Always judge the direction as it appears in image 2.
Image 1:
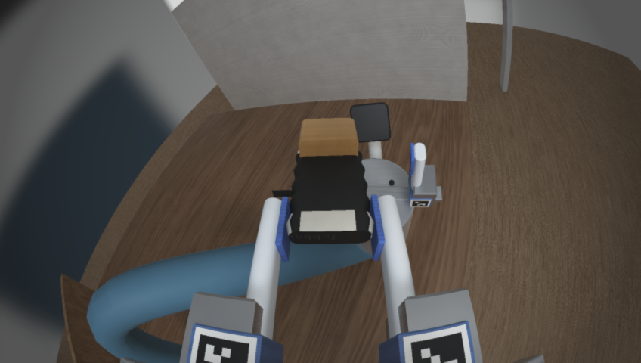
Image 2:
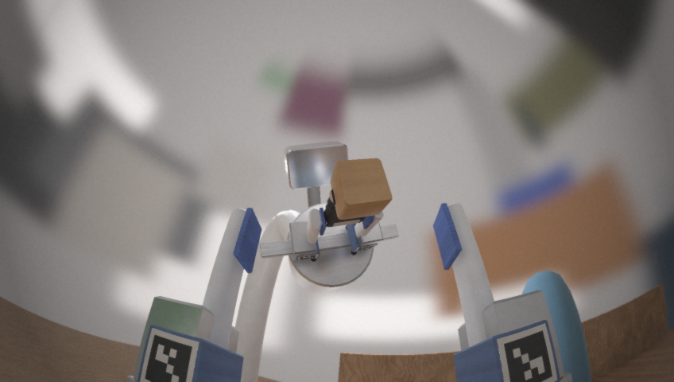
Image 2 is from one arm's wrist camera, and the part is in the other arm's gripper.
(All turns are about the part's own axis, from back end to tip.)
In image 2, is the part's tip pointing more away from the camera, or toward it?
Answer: toward
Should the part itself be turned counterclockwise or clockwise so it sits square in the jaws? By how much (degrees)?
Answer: 0°
